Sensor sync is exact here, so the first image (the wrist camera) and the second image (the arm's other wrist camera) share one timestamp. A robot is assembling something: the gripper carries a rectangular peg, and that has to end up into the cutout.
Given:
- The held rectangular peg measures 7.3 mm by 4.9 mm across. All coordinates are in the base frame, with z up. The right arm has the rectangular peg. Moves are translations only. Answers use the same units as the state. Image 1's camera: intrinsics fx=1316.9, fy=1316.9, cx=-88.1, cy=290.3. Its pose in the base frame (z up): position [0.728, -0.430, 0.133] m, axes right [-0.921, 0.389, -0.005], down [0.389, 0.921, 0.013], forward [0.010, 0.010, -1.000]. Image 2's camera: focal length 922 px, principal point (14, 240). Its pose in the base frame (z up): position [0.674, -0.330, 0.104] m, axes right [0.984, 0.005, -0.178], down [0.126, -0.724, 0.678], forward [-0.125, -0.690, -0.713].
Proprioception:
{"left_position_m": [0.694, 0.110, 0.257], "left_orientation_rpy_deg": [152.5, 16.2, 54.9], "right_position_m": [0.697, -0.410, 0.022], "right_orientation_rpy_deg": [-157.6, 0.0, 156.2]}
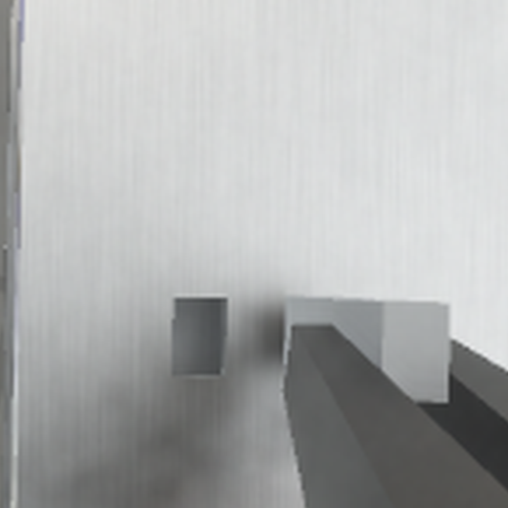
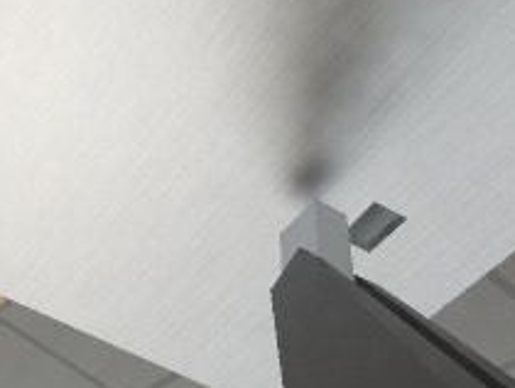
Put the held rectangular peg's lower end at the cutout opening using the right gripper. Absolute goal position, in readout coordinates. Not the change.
[0.706, -0.413, 0.017]

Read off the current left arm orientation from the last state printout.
[152.5, 16.2, 54.9]
